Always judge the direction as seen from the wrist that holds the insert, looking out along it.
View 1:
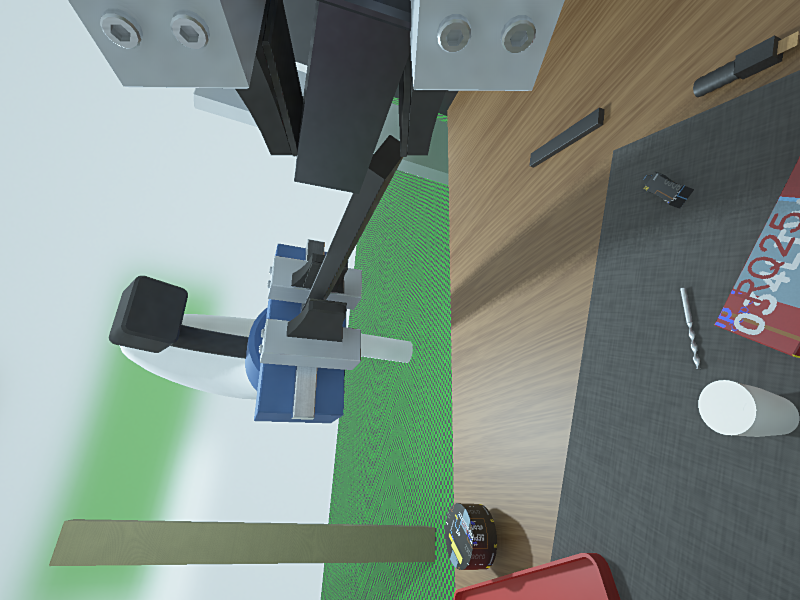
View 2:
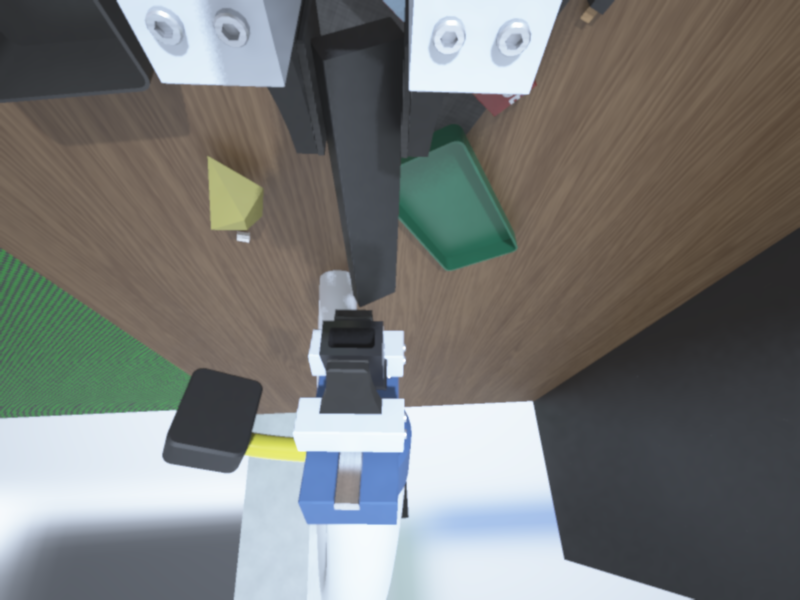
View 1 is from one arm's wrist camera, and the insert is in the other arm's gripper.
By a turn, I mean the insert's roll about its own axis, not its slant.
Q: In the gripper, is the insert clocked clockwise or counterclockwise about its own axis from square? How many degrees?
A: counterclockwise, 28°
